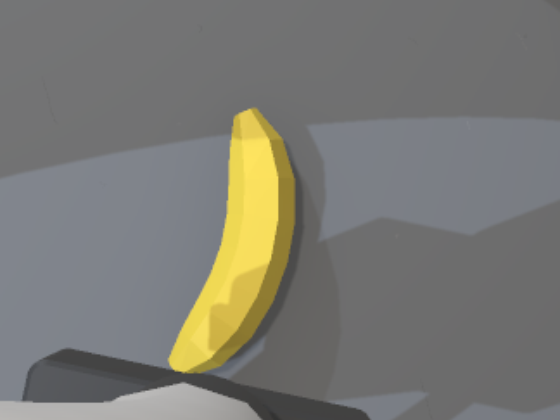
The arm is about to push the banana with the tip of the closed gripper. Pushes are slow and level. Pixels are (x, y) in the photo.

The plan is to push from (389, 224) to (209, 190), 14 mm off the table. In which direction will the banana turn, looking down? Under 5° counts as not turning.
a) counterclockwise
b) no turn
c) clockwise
a
